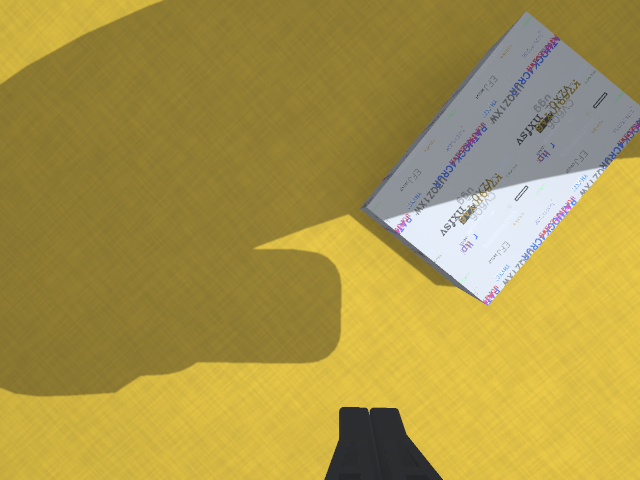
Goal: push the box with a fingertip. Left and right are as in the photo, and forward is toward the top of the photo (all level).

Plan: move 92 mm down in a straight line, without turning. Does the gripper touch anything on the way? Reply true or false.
false
